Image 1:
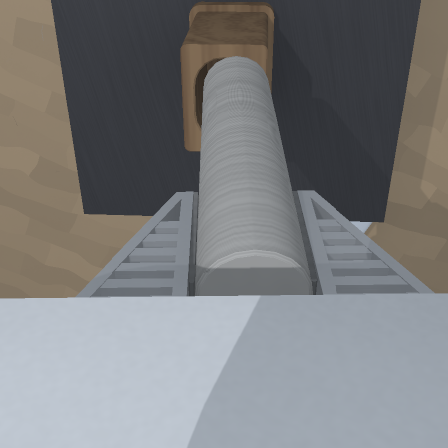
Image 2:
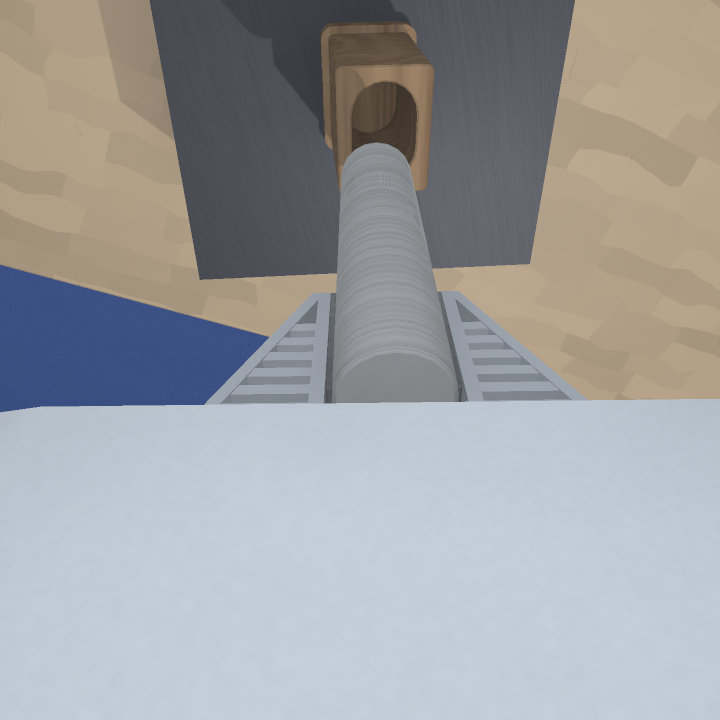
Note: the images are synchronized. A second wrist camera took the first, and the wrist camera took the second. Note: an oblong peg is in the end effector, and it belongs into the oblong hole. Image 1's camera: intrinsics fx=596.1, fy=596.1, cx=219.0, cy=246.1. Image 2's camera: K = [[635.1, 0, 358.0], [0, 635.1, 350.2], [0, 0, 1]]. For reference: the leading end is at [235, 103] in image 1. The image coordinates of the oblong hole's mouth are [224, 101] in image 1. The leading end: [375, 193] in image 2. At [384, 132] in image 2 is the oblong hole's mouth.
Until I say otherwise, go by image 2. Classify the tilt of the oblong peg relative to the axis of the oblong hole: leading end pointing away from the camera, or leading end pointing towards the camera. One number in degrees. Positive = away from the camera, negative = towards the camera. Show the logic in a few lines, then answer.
If it were straight, the oblong peg would be seen about 23° from end-on
It's seen about 21° from end-on
Its tail end leans 23 - 21 = 2° towards the camera, so its leading end points away from the camera
Answer: 2
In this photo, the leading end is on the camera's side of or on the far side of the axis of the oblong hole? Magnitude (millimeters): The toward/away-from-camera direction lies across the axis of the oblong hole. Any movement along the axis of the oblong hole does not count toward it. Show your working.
Image 2: leading end at [375, 193], oblong hole at [384, 132]
Image 1: leading end at [235, 103], oblong hole at [224, 101]
Let g be the gap along the axis, d the offset away from image 2's camera, and s the offset to the right in image 2
s ≈ -6.2 mm
In image 2 it looks 11.6 mm out along the axis: 0.32 g + 0.95 d + 0.05 s = 11.6
In image 1 it looks -0.1 mm out along the axis: 0.34 g - 0.83 d + 0.43 s = -0.1
Solving: g = 20.9 mm, d = 5.5 mm
Answer: 5.5 mm to the far side
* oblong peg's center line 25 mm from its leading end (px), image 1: [239, 147]
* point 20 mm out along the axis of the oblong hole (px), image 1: [219, 128]
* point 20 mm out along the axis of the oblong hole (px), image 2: [394, 160]
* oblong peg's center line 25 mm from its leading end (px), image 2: [379, 240]
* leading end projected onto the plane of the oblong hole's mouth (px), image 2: [367, 161]
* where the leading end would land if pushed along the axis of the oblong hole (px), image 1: [239, 76]
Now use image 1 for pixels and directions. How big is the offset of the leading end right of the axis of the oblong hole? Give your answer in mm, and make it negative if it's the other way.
3.1
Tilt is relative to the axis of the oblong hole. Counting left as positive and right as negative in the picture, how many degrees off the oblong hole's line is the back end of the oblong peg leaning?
-4°
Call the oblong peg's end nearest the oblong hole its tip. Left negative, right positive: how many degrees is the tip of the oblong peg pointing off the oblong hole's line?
-4°
